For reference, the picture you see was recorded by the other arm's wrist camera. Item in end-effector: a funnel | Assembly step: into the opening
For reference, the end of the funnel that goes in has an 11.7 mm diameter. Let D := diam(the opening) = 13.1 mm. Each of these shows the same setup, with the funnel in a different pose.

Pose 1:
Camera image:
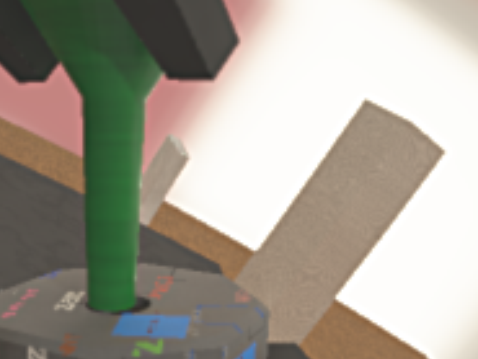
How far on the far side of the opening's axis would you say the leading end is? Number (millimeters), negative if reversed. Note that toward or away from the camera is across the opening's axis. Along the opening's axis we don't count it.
-0.2
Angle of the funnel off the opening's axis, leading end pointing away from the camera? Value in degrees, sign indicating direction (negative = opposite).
2
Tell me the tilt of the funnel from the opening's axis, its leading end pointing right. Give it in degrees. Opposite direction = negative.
-2
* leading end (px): (111, 302)
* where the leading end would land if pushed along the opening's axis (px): (111, 304)

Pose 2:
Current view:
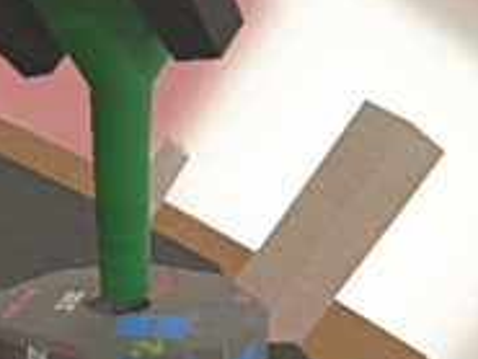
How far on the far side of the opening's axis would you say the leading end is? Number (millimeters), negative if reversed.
-1.1
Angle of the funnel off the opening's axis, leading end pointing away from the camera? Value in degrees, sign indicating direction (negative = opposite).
0
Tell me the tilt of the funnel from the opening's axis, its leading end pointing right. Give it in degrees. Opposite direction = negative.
0
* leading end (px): (124, 292)
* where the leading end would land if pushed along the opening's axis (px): (124, 305)

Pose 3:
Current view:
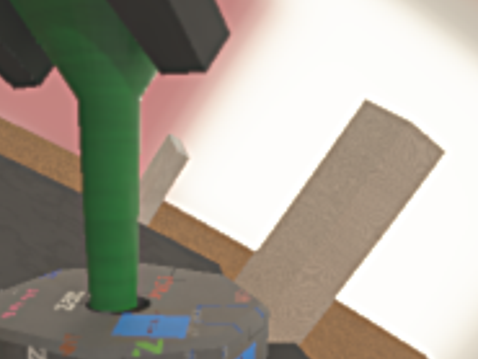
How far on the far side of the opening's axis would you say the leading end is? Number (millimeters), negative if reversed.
-1.1
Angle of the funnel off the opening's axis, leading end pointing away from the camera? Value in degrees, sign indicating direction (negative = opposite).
0
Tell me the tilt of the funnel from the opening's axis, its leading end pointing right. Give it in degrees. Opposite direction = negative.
0
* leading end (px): (113, 304)
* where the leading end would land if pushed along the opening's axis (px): (113, 305)

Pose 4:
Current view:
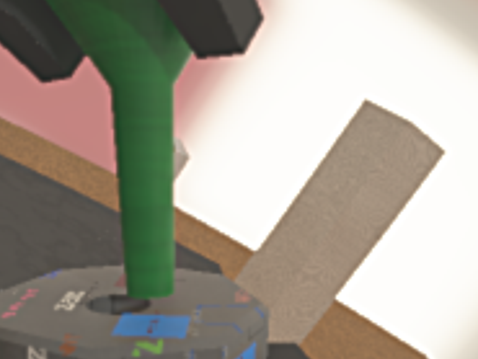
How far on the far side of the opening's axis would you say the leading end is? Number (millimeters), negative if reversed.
-0.9
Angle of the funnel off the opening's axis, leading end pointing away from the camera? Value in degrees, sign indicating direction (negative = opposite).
-2
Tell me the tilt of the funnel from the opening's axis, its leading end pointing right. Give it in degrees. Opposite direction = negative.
2
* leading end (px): (150, 292)
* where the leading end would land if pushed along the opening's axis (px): (150, 304)

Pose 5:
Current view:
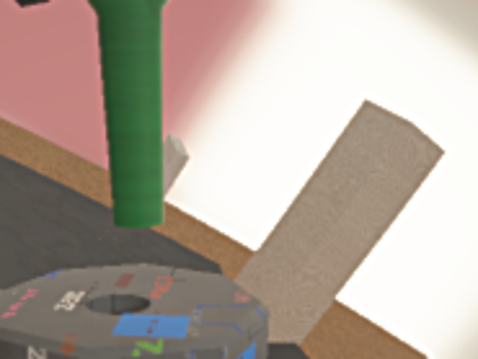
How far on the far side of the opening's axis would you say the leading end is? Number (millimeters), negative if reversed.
-1.0
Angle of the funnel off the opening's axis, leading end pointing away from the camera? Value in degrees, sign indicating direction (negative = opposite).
3
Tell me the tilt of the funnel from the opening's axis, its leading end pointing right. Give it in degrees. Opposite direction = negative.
2
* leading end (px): (138, 222)
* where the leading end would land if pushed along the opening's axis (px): (139, 305)
